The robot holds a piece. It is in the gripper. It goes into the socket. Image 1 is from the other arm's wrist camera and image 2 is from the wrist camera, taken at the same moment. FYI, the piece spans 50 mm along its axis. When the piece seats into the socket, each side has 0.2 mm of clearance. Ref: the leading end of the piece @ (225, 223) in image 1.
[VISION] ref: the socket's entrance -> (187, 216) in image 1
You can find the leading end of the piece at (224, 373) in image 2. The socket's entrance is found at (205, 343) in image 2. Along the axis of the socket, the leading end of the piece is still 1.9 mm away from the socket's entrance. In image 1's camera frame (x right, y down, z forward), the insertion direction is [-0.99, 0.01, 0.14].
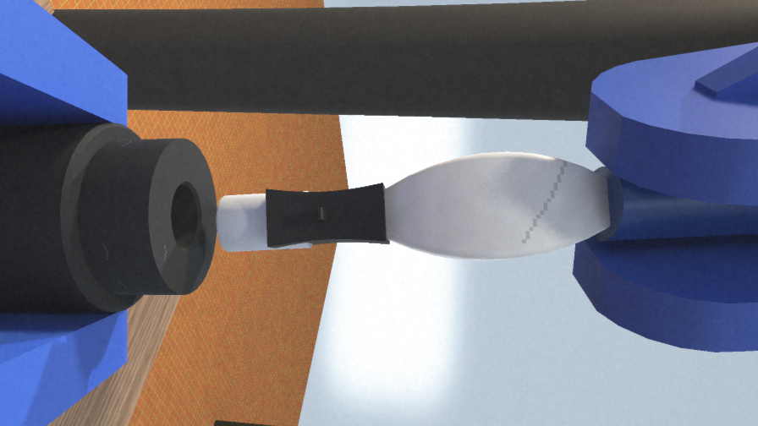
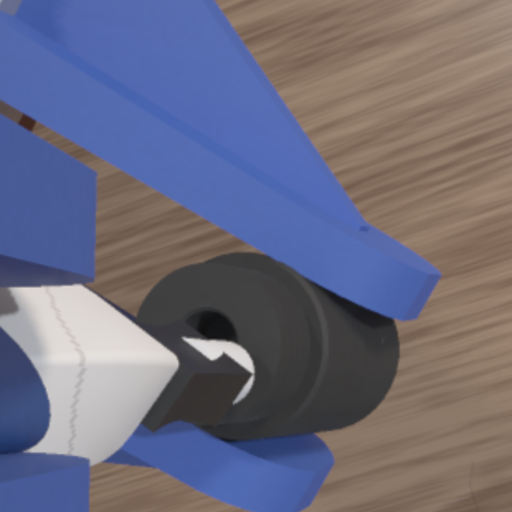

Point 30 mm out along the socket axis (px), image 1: (550, 211)
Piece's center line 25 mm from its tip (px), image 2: (46, 370)
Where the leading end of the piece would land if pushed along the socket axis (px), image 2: (236, 373)
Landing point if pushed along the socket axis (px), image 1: (204, 224)
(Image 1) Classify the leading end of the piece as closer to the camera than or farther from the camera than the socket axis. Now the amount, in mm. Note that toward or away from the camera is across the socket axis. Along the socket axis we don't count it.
Farther, 3.6 mm
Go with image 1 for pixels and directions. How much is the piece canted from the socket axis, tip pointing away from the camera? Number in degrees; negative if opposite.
-4
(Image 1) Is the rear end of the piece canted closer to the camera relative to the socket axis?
No
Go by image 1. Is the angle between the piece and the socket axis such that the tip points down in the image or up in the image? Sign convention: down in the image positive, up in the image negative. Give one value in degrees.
2
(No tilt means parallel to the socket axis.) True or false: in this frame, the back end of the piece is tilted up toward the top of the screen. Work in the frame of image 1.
True
